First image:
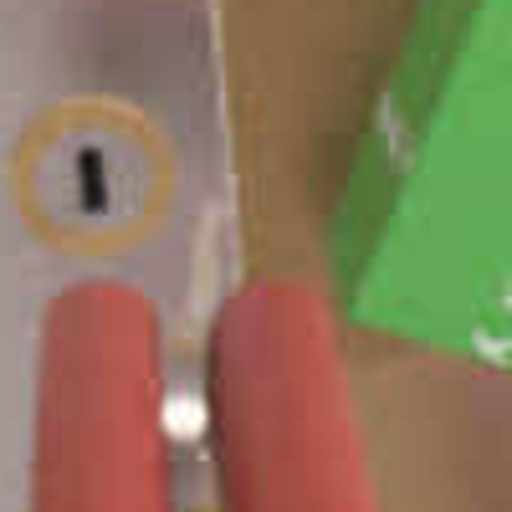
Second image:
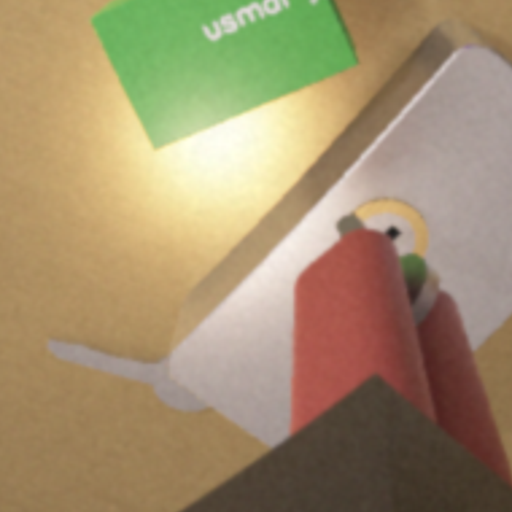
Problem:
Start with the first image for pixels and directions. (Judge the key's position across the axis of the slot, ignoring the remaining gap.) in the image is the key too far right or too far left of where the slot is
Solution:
too far right
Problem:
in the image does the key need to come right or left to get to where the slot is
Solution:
left
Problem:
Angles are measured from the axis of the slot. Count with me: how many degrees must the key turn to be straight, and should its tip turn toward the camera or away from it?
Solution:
7 degrees, away from the camera.
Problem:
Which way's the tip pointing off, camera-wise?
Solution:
Toward the camera.
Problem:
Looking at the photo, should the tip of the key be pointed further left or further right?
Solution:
It should be pointed further left.
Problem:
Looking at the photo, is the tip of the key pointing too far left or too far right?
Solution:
It's pointing too far right.
